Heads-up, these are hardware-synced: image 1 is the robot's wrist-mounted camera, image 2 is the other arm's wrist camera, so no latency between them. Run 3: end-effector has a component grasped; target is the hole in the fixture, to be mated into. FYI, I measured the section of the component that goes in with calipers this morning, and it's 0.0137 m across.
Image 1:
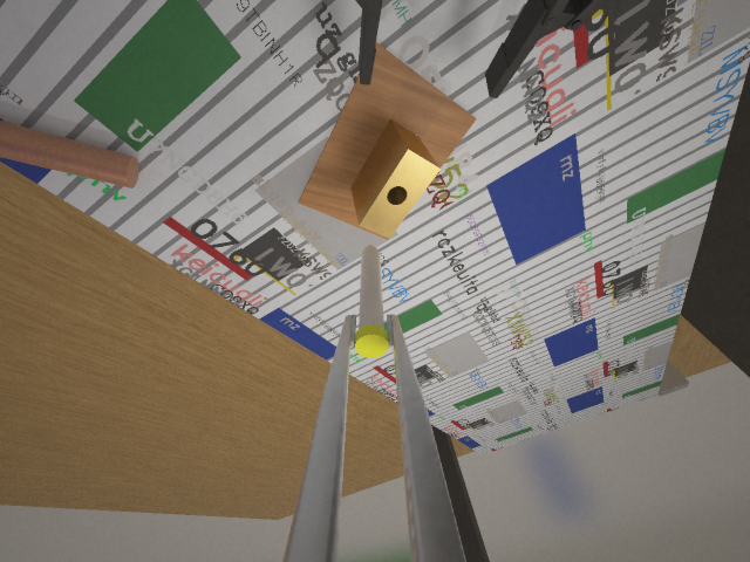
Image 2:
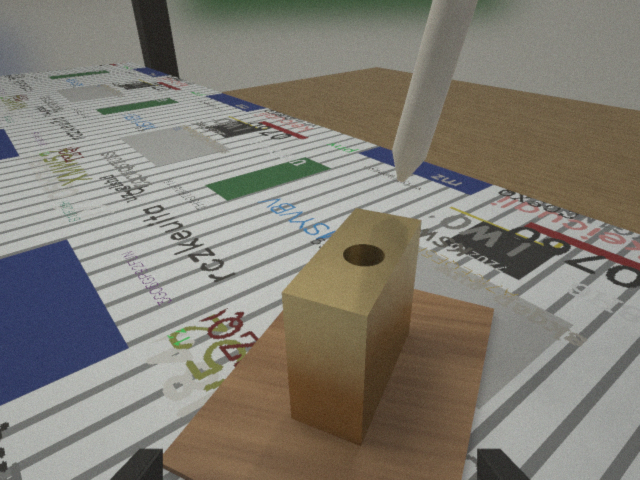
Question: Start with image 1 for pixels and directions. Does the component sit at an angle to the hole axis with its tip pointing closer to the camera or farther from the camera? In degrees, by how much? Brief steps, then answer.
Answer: If it were straight, the component would be seen about 39° from end-on
It's seen about 28° from end-on
Its tail end leans 39 - 28 = 11° closer to the camera, so its tip points farther from the camera
Answer: farther, 11 deg
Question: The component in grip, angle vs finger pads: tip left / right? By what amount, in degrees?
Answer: 0 deg
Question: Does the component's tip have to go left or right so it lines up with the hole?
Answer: right
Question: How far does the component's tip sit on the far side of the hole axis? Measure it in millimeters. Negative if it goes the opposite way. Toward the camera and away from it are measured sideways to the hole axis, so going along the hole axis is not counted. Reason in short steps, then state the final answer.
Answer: Image 1: tip at [370, 246], hole at [397, 195]
Image 2: tip at [401, 179], hole at [363, 254]
Let g be the gap along the axis, d the offset away from image 1's camera, and s the offset to the right in image 1
s ≈ -30.4 mm
In image 1 it looks 26.4 mm out along the axis: 0.53 g + 0.84 d + 0.1 s = 26.4
In image 2 it looks 31.9 mm out along the axis: 0.85 g + 0.47 d - 0.25 s = 31.9
Solving: g = 14.1 mm, d = 26.1 mm
Answer: 26.1
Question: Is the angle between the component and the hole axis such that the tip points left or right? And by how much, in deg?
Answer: right, 5 deg
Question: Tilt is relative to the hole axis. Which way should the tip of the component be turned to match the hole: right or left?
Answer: Left
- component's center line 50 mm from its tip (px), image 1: [371, 284]
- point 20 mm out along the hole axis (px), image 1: [403, 210]
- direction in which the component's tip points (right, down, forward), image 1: [-0.03, -0.58, 0.82]
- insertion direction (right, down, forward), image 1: [-0.17, -0.70, 0.70]
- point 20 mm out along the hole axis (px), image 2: [365, 205]
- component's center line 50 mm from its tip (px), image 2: [438, 56]
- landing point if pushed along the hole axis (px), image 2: [398, 210]
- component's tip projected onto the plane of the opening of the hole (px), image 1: [368, 235]
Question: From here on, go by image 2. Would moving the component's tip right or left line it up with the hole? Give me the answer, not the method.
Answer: left
